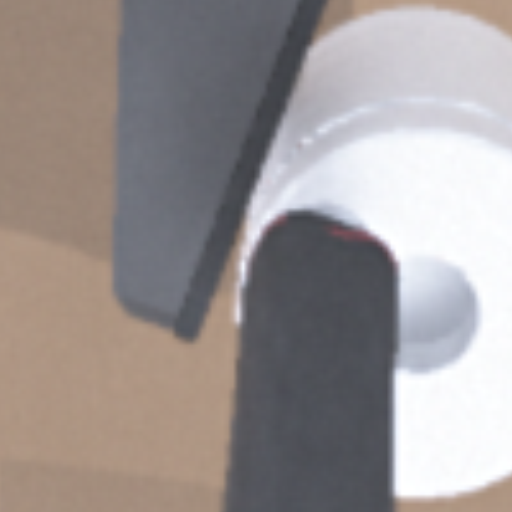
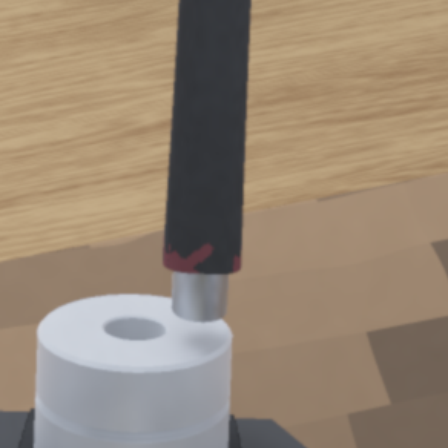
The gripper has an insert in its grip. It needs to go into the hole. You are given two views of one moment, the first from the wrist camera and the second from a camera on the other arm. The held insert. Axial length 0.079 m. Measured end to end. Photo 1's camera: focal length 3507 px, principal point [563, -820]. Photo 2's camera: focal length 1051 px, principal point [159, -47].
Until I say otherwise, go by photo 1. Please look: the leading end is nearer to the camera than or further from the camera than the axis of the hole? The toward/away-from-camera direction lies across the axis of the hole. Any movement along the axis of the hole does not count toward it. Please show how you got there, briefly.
Photo 1: leading end at [322, 254], hole at [420, 315]
Photo 2: leading end at [199, 311], hole at [135, 327]
Let g be the gap along the axis, d the offset away from photo 1's camera, and s the offset to the right in photo 1
s ≈ -5.3 mm
In photo 1 it looks -3.4 mm out along the axis: 0.31 g + 0.95 d + 0.04 s = -3.4
In photo 2 it looks 1.7 mm out along the axis: 0.93 g + 0.34 d - 0.12 s = 1.7
Solving: g = 2.7 mm, d = -4.2 mm
=> nearer
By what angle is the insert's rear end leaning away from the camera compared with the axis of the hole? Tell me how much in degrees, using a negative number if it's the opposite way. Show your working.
If it were straight, the insert would be seen about 17° from end-on
It's seen about 15° from end-on
Its rear end leans 17 - 15 = 2° nearer to the camera, so its leading end points further from the camera
=> -2
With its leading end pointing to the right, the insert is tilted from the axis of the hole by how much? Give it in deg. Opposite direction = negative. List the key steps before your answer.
Leading end at [322, 254]
30 mm back along its center line: [313, 428]
If it were straight, that would be at [311, 454]
The difference has a component of 1.5 px to the right
At about 22.02 px/mm, that's 1.5 / 22.02 = 0.1 mm
Its rear end leans asin(0.1 / 30) = 0° that way
=> 0
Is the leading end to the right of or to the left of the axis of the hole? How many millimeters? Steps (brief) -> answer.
Leading end at [322, 254], hole at [420, 315]
Gap along the axis ≈ 2.6 mm
Pushed straight in, it lands at [323, 239]
Its miss has a component of 97.4 px to the left
Scale that way ≈ 18.26 px/mm
Offset = 97.4 / 18.26 = 5.3 mm
=> 5.3 mm left
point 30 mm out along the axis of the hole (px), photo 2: [145, 40]
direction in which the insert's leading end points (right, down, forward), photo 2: [-0.05, 1.00, 0.06]
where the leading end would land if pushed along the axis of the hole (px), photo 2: [198, 337]
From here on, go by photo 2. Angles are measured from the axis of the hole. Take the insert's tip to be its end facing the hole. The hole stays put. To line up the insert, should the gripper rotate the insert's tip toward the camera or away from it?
Rotate the tip 2° toward the camera.
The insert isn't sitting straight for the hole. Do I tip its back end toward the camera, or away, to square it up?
Away
